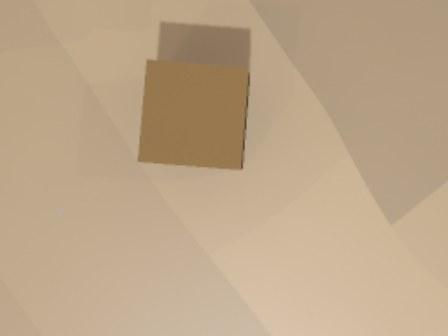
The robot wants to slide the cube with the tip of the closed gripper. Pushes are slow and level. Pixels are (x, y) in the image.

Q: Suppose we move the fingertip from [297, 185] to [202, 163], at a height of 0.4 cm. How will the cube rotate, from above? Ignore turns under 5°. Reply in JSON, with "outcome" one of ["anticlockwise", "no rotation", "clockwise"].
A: {"outcome": "clockwise"}
